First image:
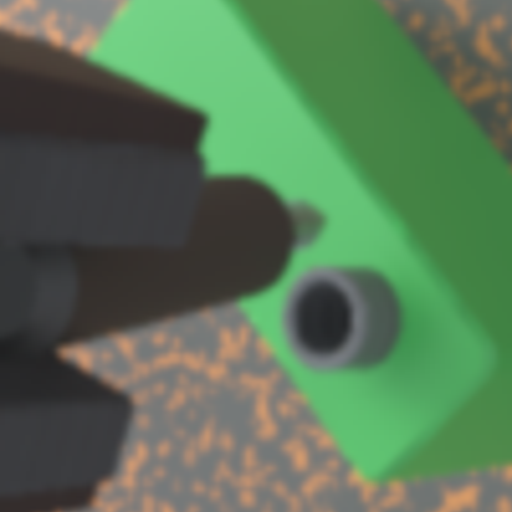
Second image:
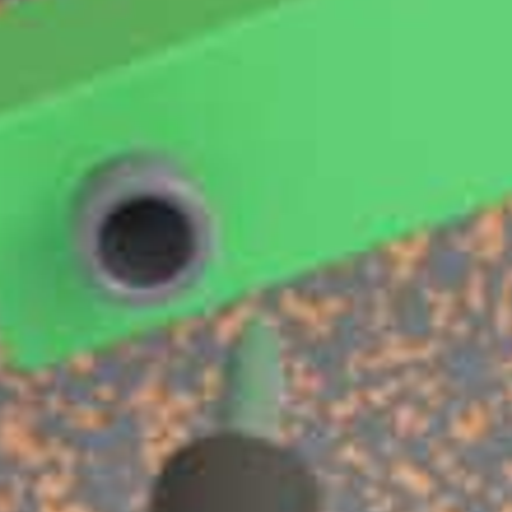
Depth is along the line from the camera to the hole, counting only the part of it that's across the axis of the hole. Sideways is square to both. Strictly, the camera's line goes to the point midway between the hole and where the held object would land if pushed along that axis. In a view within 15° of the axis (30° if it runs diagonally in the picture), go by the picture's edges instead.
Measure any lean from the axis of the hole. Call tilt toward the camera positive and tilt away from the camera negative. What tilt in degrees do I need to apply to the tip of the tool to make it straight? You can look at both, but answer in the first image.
+16°
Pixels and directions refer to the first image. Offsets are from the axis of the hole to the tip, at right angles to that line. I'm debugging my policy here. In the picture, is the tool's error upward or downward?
Upward
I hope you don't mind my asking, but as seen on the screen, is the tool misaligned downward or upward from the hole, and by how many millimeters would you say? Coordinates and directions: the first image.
Upward, 10.4 mm
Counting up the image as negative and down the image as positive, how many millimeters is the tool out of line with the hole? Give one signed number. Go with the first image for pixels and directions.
-10.4 mm
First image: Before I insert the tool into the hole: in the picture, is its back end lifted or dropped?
Dropped
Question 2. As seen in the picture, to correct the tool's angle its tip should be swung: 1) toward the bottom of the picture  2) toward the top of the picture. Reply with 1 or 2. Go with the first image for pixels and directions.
1
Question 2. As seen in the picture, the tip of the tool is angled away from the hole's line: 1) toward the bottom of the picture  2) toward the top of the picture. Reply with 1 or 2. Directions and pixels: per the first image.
2
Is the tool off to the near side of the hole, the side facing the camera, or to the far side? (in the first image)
near
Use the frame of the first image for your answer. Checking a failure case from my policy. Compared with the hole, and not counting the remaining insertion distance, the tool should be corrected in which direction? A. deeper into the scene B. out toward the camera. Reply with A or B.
A
